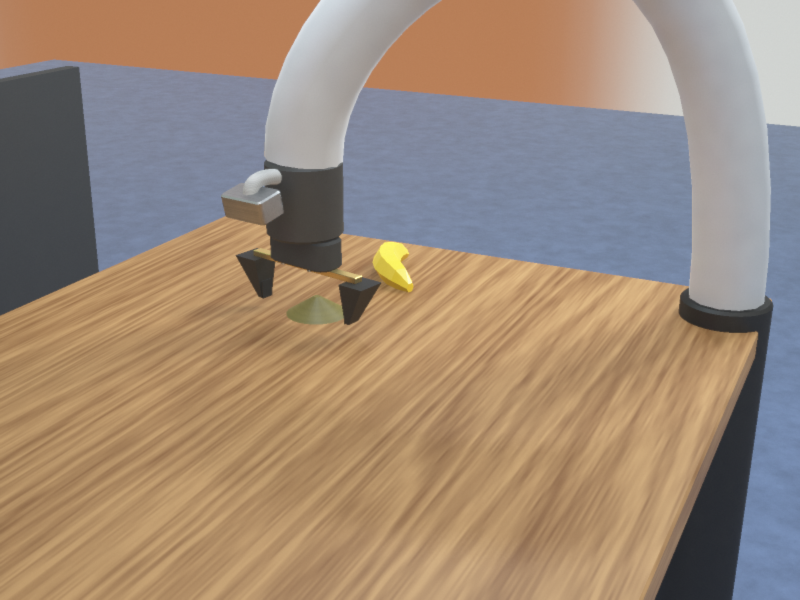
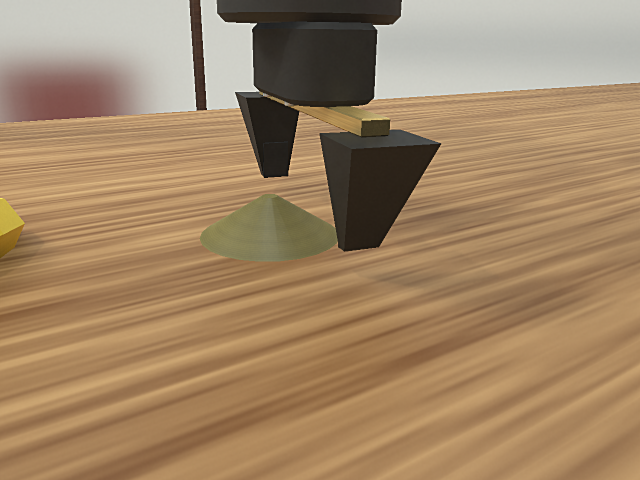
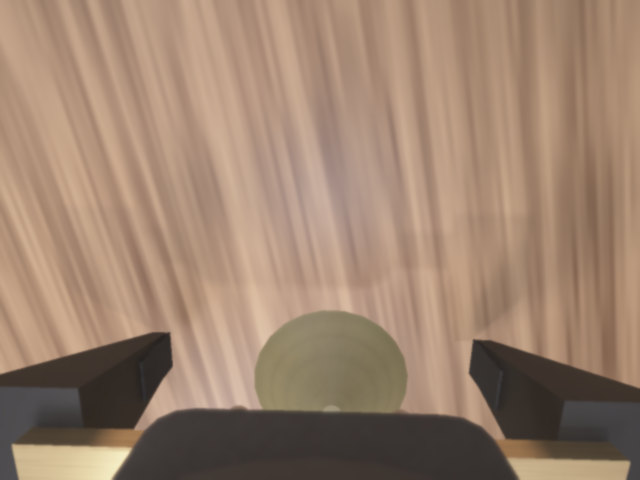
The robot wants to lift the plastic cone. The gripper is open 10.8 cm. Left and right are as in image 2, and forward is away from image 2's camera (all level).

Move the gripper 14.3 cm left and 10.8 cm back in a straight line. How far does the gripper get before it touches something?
About 12.1 cm
